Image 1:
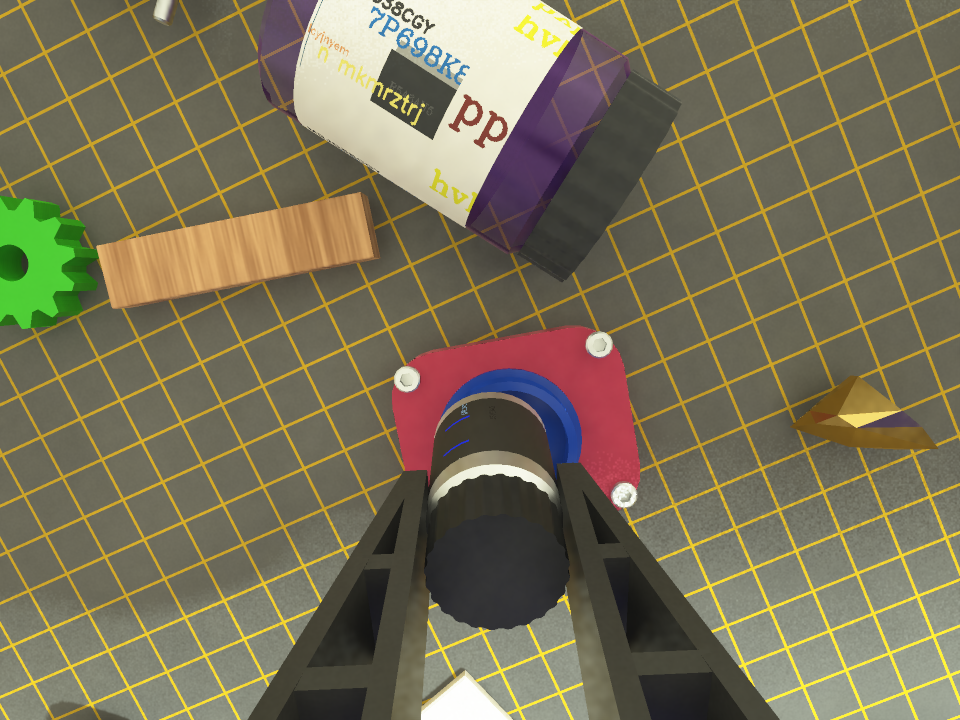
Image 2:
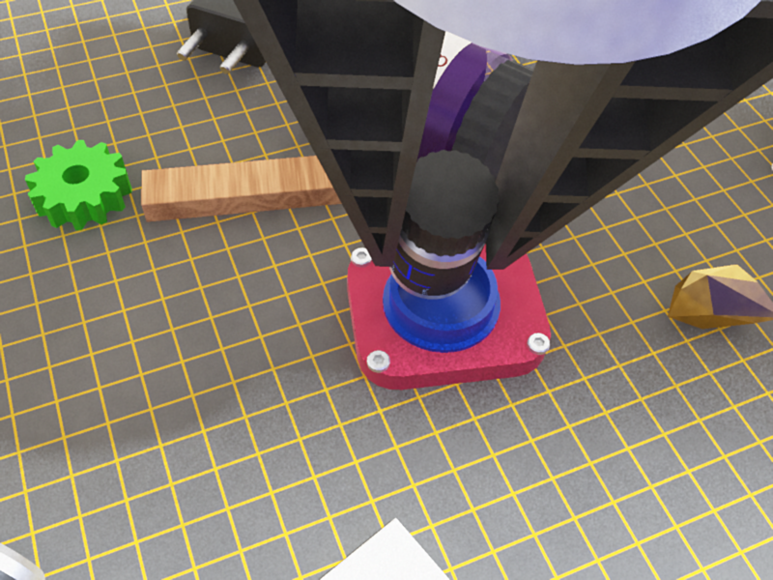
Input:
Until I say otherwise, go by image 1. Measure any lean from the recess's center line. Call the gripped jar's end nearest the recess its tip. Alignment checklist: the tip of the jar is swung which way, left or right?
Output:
left
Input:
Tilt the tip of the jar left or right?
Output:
Right
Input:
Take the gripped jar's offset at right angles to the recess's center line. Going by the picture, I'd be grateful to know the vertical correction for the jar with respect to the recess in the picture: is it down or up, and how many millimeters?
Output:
Down, 4 mm
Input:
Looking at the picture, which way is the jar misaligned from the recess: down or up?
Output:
Up
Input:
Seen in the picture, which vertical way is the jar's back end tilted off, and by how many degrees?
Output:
Down, 16°
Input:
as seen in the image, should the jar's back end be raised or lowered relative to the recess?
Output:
it should be raised.
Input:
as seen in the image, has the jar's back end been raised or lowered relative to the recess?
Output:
it's been lowered.
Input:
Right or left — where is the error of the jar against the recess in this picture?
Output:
Left
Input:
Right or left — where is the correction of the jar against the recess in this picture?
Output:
Right
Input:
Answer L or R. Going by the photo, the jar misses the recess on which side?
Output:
L
